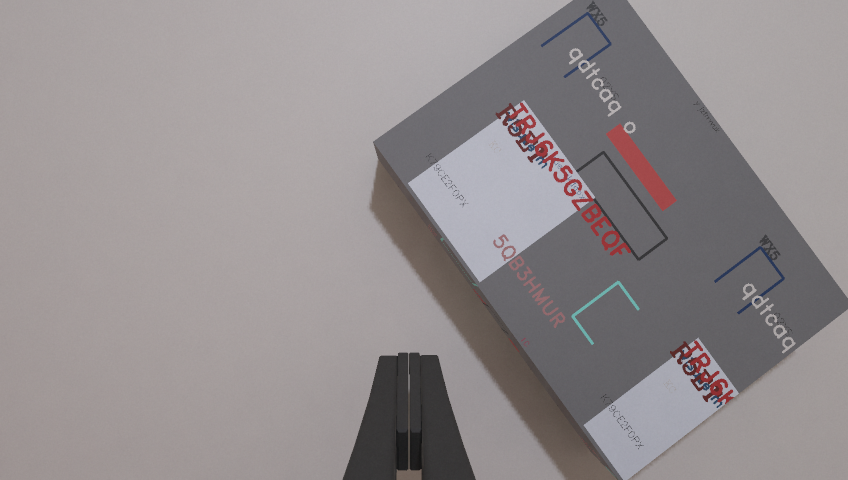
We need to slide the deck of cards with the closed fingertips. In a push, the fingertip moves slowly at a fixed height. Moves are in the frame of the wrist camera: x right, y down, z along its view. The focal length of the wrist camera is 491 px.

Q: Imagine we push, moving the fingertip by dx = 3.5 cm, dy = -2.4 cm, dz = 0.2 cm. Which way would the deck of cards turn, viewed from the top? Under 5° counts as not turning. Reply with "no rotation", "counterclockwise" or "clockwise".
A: no rotation

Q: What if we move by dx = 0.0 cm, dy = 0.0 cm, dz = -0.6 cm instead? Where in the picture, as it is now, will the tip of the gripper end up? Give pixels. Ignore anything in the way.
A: [408, 378]
